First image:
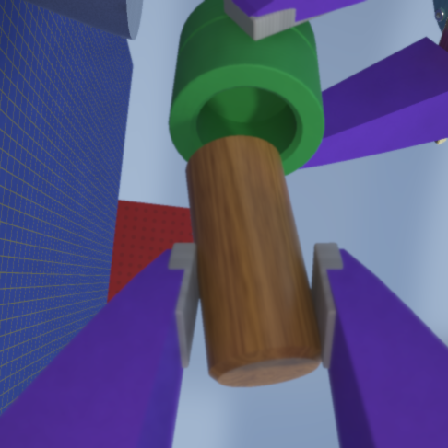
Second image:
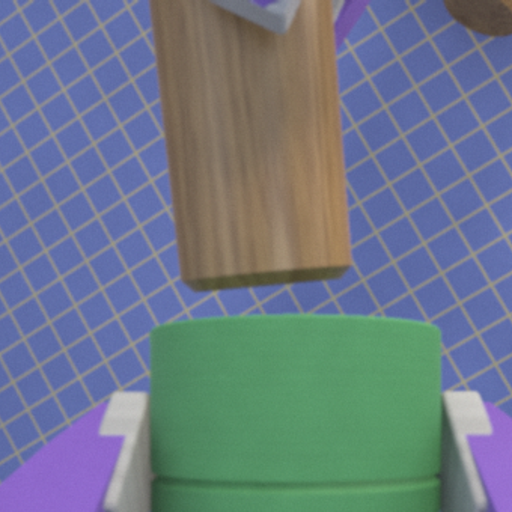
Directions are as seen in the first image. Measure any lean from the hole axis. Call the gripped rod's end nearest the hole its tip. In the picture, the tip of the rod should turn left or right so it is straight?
right
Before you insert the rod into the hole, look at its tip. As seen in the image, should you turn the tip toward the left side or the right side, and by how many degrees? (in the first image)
The right side, 9 degrees
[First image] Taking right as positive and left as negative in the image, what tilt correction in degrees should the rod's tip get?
9°
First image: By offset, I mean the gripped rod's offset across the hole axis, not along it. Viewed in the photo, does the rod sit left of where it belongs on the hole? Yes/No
Yes
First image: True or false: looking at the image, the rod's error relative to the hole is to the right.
False
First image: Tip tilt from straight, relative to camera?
5° toward the camera.
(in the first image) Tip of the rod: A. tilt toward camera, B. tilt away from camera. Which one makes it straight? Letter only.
B
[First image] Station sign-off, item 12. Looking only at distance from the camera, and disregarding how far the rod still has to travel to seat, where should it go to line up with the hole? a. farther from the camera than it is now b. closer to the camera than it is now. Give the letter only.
b
